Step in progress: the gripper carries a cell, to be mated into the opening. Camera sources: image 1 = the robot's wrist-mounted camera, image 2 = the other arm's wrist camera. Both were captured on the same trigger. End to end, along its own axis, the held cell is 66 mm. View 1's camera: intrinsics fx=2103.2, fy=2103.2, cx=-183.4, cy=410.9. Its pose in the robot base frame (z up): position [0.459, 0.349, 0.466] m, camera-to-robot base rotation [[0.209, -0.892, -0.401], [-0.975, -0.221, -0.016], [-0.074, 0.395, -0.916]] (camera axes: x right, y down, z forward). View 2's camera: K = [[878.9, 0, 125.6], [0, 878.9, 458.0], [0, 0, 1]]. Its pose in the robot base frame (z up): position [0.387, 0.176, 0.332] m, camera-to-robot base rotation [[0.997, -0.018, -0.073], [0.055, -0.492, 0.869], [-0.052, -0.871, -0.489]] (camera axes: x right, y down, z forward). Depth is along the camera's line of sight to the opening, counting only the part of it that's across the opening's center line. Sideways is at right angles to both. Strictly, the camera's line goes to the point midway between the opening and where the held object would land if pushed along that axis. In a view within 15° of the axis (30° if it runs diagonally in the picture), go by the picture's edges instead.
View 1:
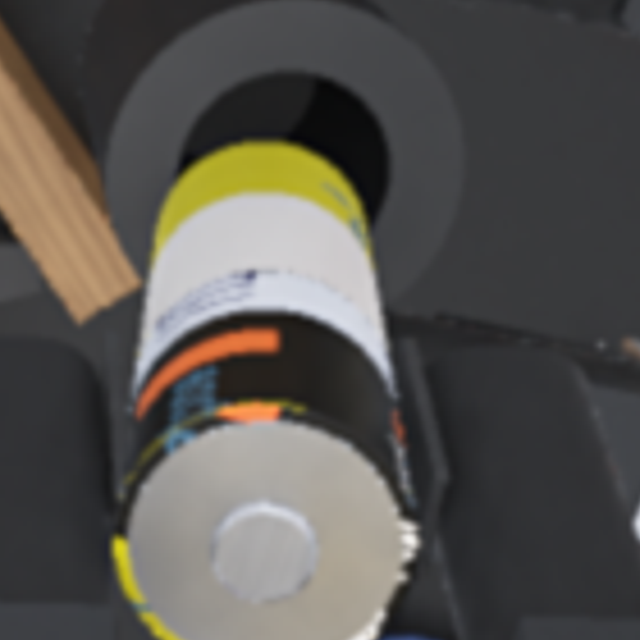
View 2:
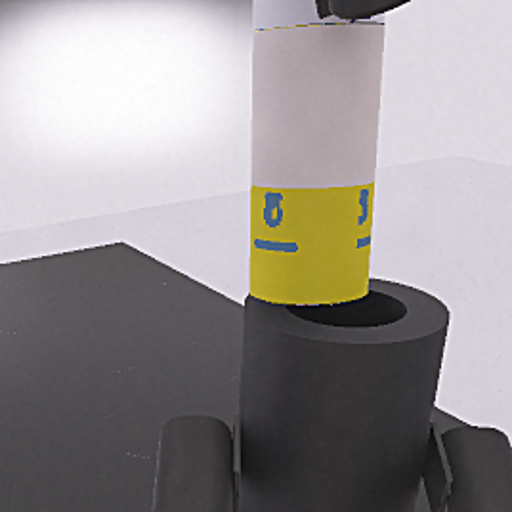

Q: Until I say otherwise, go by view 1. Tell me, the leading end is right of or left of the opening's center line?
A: Left
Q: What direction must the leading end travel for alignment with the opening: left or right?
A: Right
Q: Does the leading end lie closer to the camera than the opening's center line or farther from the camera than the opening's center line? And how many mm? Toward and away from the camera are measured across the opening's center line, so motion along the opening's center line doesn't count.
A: Farther, 4 mm
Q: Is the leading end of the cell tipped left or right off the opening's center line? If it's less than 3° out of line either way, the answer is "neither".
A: Right
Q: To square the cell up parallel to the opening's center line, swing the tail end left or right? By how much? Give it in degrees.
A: Right, 6°
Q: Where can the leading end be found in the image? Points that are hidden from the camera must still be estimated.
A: [260, 241]
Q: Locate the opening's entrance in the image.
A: [283, 175]
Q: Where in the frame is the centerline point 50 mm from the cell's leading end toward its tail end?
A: [262, 454]
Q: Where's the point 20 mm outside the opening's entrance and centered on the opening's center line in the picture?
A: [318, 239]
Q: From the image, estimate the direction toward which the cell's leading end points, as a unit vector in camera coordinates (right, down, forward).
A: [0.19, -0.36, 0.91]
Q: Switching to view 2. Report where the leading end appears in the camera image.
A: [307, 293]
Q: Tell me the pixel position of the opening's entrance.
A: [344, 305]
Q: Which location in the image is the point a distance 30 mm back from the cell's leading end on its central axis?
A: [315, 87]
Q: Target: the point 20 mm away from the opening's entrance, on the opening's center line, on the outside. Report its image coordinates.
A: [359, 175]
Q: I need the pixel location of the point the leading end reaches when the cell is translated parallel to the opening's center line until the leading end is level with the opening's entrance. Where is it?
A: [306, 304]
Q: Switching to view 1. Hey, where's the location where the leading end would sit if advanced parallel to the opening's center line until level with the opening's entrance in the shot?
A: [257, 236]
